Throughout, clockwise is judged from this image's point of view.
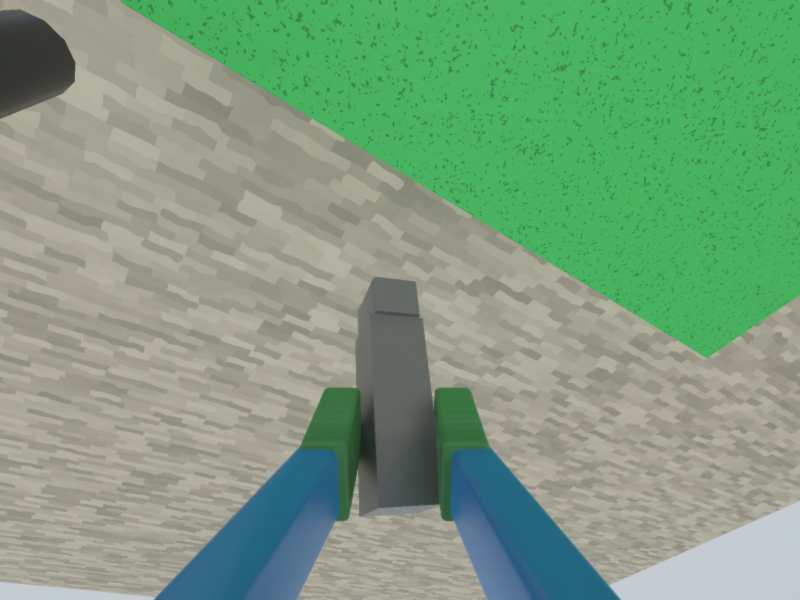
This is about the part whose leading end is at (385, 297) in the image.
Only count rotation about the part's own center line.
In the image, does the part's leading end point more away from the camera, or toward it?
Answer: Away
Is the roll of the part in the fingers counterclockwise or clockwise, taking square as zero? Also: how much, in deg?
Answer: Clockwise, 18.7 degrees
